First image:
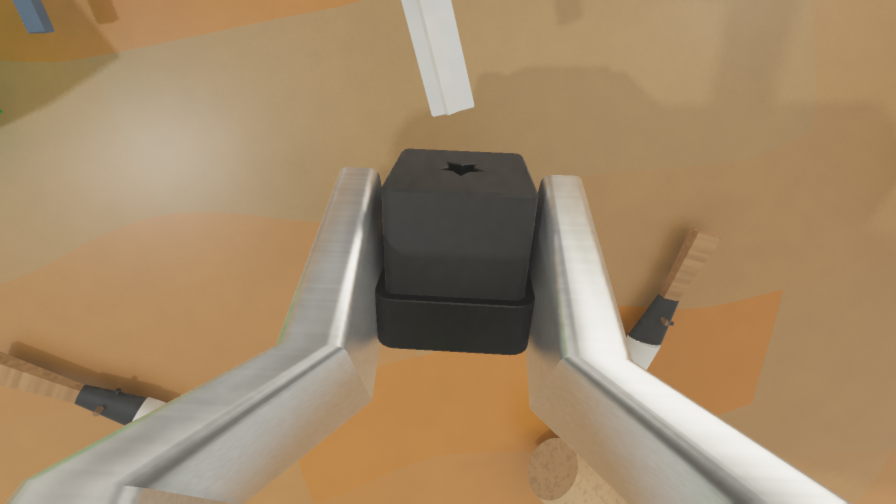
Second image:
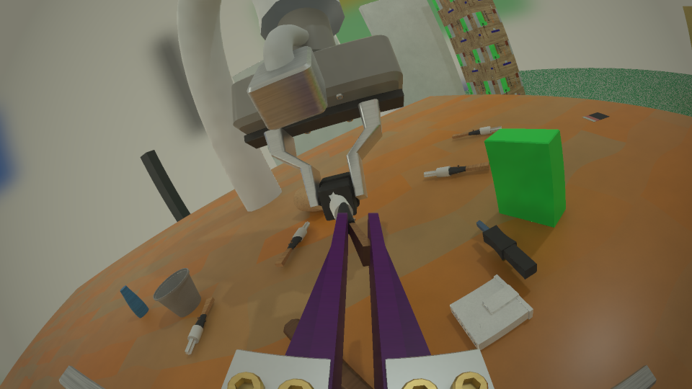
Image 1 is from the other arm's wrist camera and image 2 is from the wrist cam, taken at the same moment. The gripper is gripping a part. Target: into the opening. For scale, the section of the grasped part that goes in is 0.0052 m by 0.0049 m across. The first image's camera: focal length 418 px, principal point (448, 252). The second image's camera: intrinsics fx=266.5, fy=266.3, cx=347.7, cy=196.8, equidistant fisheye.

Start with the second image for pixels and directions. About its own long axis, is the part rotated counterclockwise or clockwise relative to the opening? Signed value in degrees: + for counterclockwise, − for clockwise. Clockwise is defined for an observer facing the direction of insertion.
-14
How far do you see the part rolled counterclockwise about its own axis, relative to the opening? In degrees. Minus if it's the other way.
-14
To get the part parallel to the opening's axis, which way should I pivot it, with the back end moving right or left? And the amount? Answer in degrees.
15° left
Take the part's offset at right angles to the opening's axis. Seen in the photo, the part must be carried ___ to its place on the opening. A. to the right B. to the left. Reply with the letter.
A
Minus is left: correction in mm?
3 mm
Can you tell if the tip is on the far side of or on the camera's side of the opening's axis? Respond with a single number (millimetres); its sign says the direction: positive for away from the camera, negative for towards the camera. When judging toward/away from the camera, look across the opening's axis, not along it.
-7
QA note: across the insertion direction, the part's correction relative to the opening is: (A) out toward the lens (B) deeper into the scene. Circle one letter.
B
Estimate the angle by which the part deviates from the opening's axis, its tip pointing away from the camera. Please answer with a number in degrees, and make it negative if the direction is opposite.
7
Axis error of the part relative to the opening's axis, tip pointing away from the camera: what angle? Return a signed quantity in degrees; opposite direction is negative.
7
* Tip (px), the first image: (455, 110)
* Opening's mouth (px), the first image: (461, 168)
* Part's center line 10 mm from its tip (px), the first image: (431, 14)
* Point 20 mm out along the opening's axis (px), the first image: (469, 5)
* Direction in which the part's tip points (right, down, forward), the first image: [0.25, 0.88, 0.41]
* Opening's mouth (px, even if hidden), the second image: (337, 203)
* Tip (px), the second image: (333, 196)
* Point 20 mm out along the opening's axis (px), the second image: (333, 217)
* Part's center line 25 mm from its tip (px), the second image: (342, 212)
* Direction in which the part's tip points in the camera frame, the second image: [-0.23, -0.31, 0.92]
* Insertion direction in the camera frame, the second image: [0.06, -0.36, 0.93]
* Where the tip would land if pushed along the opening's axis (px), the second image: (335, 191)
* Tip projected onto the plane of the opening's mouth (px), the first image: (452, 186)
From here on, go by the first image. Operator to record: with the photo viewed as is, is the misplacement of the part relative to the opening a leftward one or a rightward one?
Leftward
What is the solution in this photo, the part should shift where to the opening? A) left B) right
B
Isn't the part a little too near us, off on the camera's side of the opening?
Yes
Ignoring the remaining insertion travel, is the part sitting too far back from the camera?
No.
